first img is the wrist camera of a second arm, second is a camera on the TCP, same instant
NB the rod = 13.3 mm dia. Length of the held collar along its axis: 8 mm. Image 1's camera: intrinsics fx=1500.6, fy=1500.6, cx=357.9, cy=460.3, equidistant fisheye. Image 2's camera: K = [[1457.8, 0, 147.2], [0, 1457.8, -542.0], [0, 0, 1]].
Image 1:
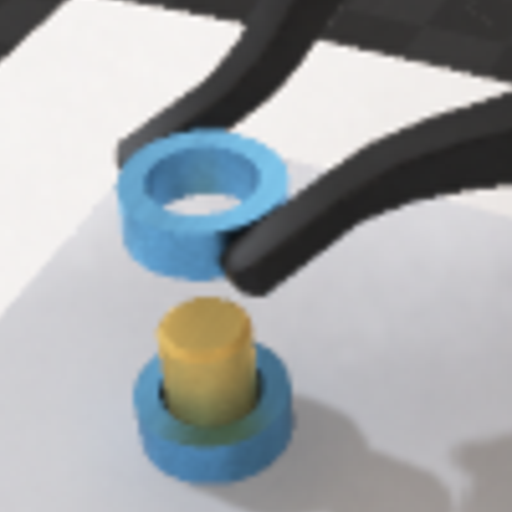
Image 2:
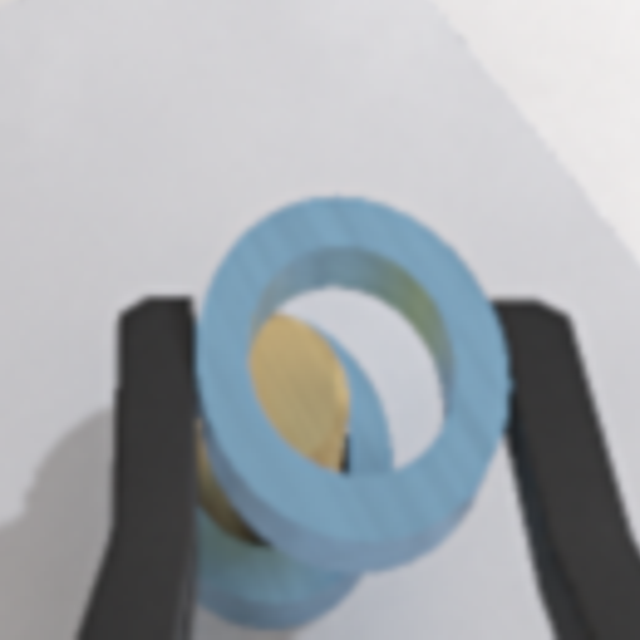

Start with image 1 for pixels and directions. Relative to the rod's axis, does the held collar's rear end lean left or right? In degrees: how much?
Right, 1.8°
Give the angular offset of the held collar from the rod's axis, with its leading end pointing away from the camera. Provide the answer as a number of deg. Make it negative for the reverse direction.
-0.8
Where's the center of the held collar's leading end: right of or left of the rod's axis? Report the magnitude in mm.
Right, 1.7 mm
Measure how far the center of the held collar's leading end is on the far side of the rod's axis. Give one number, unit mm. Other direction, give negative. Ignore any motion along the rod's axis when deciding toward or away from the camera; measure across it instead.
6.3
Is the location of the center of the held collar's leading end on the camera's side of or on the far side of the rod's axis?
Far side
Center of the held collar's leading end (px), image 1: (205, 228)
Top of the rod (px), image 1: (203, 323)
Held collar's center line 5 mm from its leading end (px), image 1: (203, 198)
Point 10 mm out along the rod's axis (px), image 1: (196, 268)
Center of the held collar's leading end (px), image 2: (342, 394)
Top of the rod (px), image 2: (271, 389)
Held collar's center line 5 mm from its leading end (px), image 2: (347, 370)
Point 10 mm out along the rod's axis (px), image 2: (276, 340)
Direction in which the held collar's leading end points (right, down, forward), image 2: [0.01, 0.77, 0.64]
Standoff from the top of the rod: 11.7 mm
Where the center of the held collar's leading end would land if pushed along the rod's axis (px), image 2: (332, 450)
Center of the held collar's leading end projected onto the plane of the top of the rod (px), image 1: (212, 292)
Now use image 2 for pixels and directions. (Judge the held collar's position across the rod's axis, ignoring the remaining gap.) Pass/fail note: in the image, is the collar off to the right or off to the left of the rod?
Off to the right
